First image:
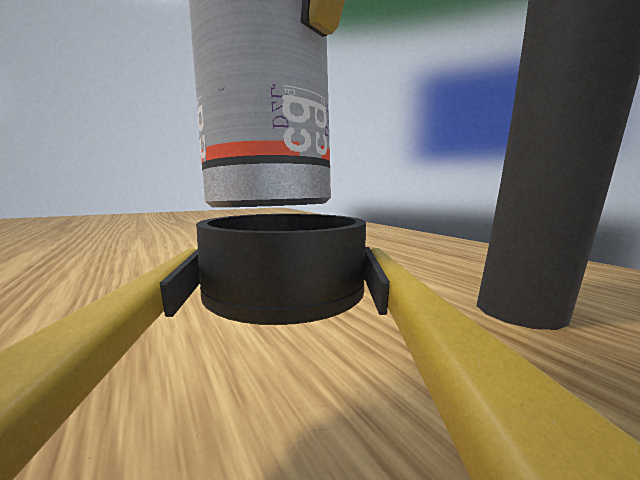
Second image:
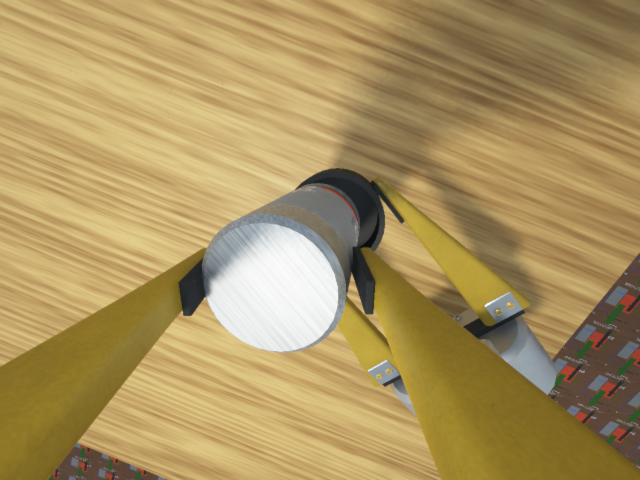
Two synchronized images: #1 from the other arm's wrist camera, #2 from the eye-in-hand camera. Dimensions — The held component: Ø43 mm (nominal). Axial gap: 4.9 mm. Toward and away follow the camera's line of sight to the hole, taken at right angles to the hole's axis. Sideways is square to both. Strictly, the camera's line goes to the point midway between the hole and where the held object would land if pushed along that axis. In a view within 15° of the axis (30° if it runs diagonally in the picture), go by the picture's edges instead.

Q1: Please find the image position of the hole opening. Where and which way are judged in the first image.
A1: (283, 220)
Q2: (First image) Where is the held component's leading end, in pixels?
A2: (270, 205)
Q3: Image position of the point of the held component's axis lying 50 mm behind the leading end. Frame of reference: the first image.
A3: (262, 54)
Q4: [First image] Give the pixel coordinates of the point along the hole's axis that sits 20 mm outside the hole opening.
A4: (283, 159)
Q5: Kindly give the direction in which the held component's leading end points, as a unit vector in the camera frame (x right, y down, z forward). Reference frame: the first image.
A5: [0.03, 0.99, 0.12]
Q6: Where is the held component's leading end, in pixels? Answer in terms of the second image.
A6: (319, 223)
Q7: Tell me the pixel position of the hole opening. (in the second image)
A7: (333, 222)
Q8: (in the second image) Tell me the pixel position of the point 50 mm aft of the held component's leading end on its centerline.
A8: (295, 255)
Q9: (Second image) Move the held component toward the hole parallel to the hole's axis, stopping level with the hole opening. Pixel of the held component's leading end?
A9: (320, 221)
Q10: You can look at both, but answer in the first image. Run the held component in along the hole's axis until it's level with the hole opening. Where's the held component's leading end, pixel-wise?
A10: (270, 219)
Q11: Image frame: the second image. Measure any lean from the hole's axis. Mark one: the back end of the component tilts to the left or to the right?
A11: left
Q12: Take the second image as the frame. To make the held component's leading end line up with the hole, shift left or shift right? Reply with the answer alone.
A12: right
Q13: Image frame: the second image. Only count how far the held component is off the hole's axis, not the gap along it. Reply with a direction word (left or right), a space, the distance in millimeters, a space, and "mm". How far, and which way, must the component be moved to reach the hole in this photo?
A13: right 6.9 mm
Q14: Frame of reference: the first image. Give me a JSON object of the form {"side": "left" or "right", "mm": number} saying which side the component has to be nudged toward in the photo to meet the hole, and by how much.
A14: {"side": "right", "mm": 4.6}
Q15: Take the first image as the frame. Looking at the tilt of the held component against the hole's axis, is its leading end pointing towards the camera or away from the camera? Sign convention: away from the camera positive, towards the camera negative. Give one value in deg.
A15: -2.4
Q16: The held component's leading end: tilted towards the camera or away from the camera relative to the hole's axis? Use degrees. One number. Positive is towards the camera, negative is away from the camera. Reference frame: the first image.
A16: 2.4
